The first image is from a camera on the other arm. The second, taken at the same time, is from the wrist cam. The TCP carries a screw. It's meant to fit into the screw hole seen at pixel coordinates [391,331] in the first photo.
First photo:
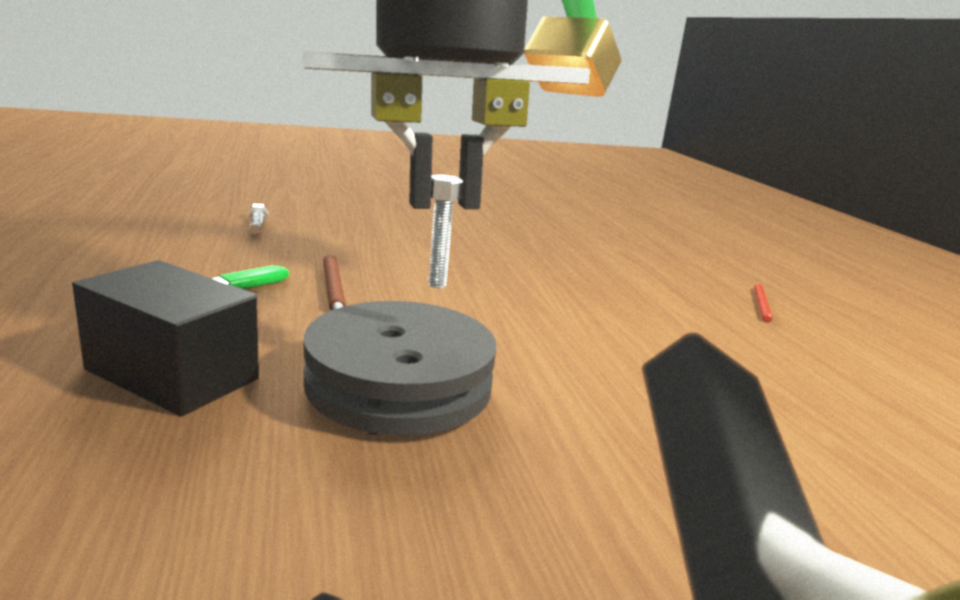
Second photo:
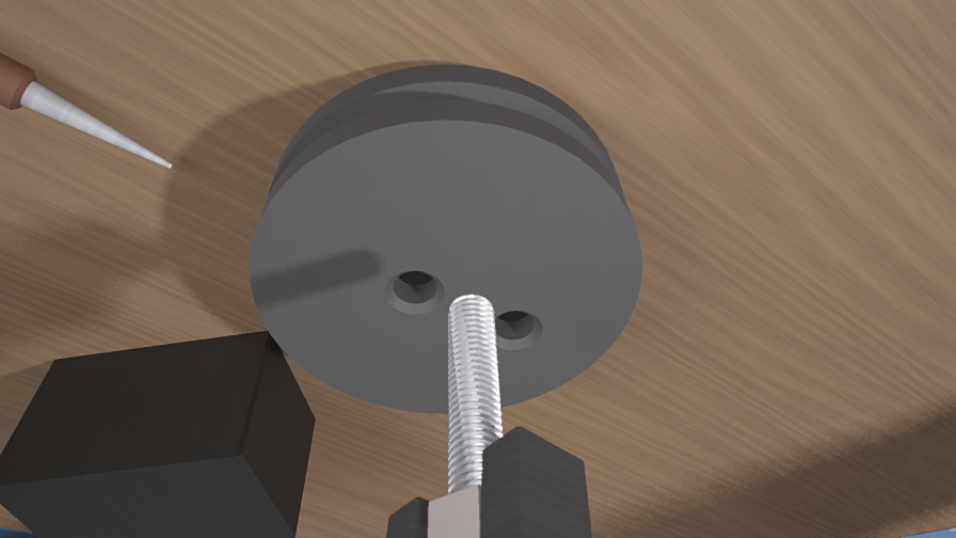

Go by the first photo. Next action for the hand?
Shift the screw 19 mm to the left and 4 mm nearer to the camera. Then slide it straight in.
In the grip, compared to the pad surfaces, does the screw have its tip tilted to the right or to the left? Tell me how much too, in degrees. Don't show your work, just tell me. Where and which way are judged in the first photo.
left, 2.0 degrees
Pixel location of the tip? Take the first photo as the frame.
x=437, y=285
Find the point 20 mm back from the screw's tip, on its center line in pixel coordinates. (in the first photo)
x=440, y=240
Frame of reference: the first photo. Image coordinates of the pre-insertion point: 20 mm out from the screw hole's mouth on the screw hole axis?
x=393, y=288
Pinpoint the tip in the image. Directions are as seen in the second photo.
x=471, y=310
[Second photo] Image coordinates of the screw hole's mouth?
x=414, y=292
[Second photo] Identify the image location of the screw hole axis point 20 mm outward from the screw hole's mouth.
x=411, y=364
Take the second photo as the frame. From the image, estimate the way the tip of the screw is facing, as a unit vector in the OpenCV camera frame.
[-0.03, -0.64, 0.77]
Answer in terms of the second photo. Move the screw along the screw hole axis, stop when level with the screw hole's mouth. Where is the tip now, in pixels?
x=467, y=234
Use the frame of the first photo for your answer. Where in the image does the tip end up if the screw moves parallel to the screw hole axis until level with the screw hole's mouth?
x=433, y=330
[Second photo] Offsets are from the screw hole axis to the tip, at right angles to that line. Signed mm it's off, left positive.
-11 mm
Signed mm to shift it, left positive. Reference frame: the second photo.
11 mm
